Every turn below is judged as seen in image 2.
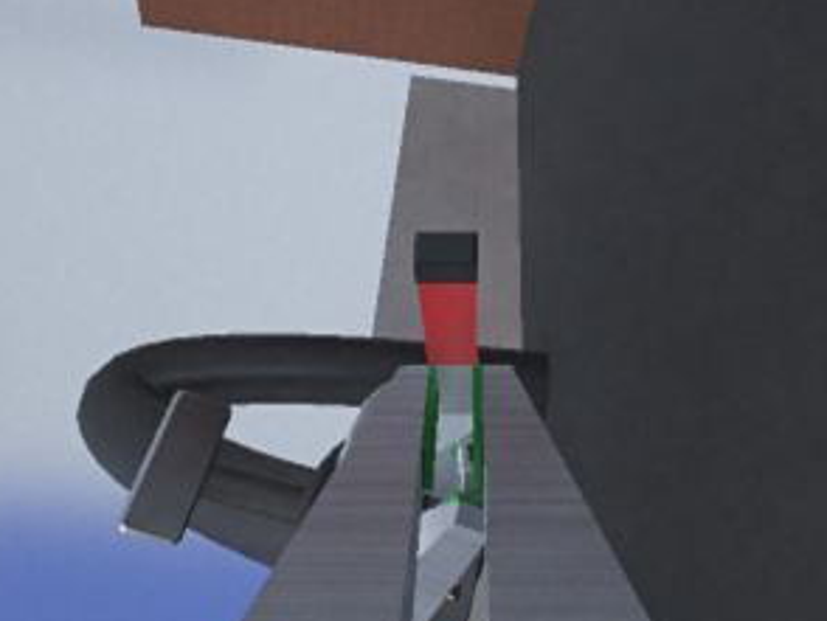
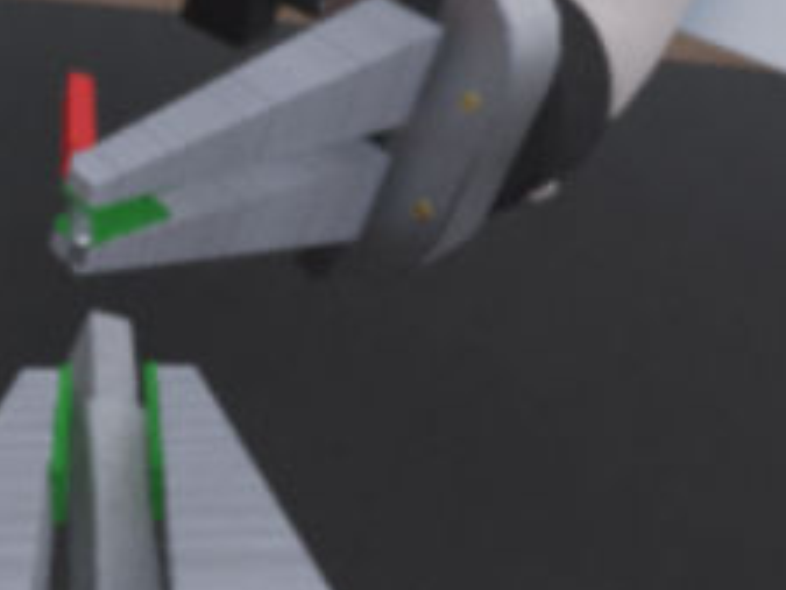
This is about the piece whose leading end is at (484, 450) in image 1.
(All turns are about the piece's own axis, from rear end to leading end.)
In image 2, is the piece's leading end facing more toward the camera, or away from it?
Away
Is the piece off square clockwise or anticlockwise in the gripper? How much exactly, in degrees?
Clockwise, 23.1°
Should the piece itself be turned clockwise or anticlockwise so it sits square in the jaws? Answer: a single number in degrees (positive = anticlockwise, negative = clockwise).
23.1
